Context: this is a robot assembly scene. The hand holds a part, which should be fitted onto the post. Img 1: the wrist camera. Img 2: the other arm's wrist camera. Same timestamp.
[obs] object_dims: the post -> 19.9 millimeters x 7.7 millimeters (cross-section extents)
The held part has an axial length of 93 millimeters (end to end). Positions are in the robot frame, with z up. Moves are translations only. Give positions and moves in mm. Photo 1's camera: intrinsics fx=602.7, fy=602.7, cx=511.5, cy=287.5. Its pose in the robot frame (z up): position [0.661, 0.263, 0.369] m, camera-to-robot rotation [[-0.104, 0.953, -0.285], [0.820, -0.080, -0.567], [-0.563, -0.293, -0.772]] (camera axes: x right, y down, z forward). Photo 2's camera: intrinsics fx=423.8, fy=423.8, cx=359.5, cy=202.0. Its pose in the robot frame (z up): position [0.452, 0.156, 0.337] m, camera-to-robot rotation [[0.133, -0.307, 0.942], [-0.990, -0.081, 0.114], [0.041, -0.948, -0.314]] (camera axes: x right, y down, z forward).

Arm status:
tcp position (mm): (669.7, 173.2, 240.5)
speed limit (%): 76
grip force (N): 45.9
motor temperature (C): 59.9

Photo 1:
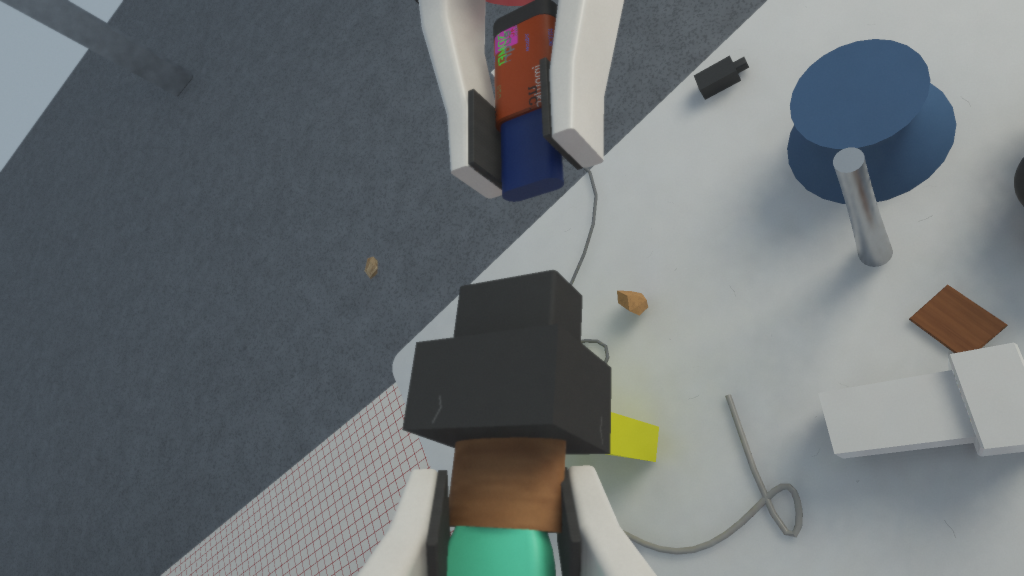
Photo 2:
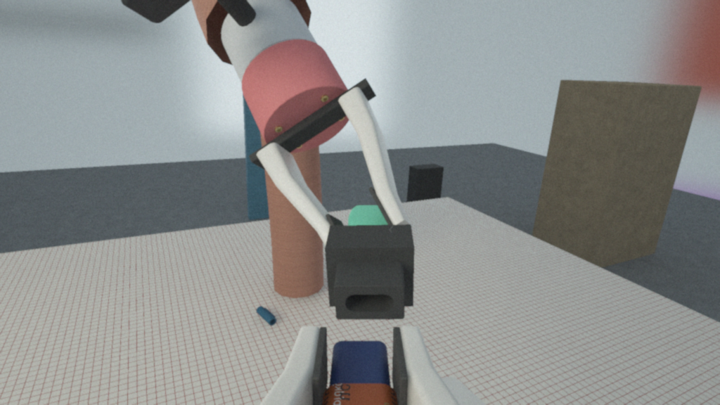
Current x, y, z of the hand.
(669.7, 173.2, 240.5)
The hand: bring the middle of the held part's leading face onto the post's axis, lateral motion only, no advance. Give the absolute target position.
(669.1, 177.3, 239.0)
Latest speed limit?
76%
